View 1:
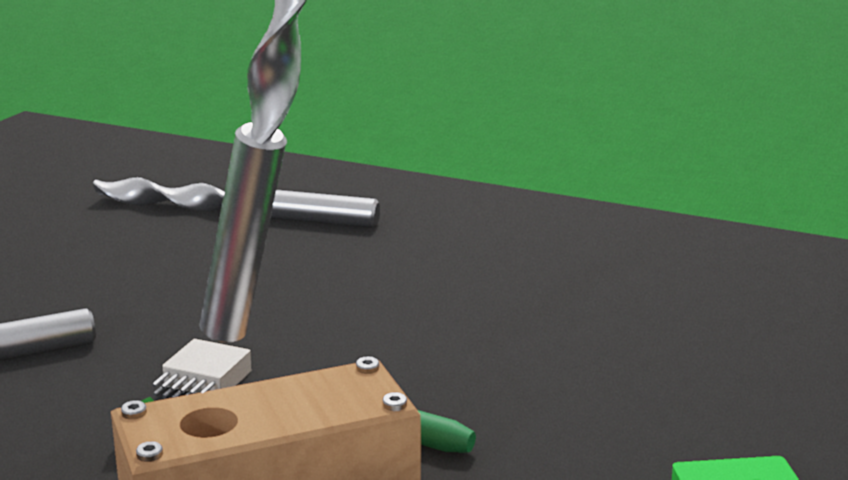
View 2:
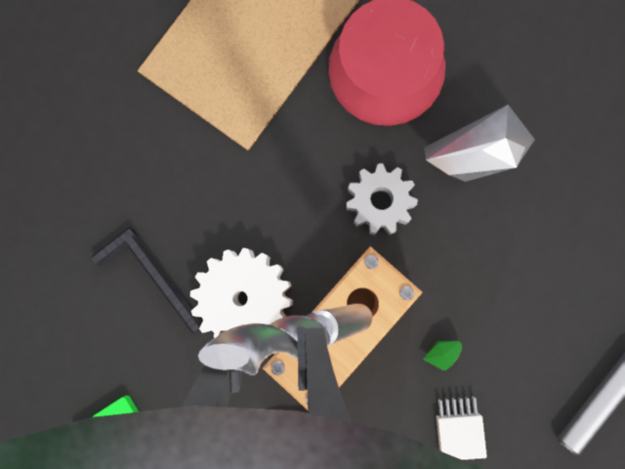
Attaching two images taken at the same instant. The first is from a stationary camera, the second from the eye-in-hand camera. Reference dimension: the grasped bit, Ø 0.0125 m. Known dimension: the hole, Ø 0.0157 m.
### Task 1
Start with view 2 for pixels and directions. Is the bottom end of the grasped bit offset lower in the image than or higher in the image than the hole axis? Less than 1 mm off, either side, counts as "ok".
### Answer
Lower
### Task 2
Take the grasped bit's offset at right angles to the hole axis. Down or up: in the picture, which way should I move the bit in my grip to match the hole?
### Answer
up
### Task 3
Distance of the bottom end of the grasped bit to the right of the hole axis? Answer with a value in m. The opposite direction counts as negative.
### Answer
-0.0027
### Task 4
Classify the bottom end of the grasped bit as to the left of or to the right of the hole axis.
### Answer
Left
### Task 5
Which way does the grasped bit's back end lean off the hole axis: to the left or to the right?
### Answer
Left
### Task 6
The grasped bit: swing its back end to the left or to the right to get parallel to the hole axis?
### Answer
Right
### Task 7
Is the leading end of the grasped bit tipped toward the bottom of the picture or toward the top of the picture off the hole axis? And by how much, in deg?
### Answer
Up, 1°
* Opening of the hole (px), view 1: [208, 422]
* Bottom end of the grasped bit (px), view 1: [222, 331]
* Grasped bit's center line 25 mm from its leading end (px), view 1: [238, 251]
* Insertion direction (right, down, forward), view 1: [0.00, 0.92, 0.40]
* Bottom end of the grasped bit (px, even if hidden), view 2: [358, 317]
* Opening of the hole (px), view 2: [362, 304]
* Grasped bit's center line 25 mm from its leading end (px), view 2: [344, 321]
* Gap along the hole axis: 0.0257 m
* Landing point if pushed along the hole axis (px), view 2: [357, 314]
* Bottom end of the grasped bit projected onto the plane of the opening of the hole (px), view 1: [228, 415]
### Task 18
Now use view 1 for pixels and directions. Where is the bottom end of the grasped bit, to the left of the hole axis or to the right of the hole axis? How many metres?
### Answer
Right, 0.0053 m
